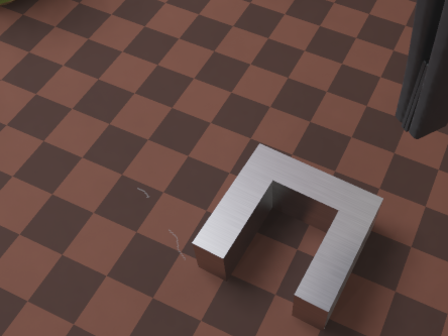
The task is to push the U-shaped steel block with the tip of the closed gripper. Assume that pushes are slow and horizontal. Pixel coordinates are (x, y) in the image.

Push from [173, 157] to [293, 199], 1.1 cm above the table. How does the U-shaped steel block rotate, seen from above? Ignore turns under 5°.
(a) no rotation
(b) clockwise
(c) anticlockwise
b
